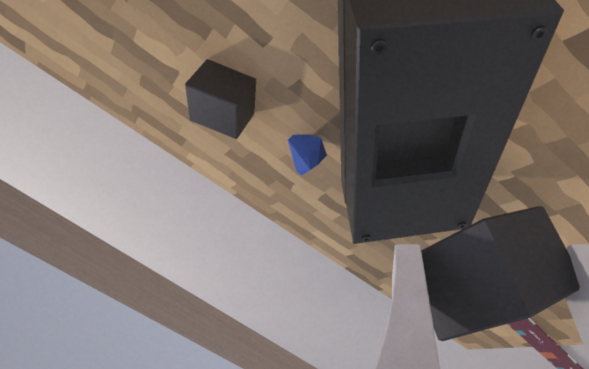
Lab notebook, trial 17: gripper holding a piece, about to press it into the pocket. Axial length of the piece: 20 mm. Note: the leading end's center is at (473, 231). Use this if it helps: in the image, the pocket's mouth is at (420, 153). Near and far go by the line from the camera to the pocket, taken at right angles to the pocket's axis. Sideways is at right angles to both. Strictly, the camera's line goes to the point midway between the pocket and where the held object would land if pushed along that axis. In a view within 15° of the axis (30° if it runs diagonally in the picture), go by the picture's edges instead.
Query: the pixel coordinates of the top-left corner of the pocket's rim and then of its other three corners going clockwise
(381, 128), (470, 119), (452, 174), (376, 184)
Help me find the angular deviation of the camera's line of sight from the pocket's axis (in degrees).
53
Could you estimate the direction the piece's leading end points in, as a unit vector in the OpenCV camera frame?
[-0.34, -0.87, 0.36]
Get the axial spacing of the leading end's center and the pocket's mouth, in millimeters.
40
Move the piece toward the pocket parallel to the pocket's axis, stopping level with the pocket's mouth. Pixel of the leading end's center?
(430, 118)
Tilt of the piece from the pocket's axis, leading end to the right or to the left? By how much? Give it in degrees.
4° left
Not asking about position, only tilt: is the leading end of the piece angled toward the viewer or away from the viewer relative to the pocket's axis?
toward
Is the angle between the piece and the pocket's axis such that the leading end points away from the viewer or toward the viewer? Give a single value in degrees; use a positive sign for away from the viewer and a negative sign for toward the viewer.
-20
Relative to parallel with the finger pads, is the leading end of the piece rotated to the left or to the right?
left
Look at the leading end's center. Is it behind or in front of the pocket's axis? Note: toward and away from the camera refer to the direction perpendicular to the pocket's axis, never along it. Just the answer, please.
in front
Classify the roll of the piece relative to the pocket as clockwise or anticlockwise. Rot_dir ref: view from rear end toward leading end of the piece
clockwise
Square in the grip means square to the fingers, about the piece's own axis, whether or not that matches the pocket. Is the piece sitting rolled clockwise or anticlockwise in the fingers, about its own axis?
clockwise
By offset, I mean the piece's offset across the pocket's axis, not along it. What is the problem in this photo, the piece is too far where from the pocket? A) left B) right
B
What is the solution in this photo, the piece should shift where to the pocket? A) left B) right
A
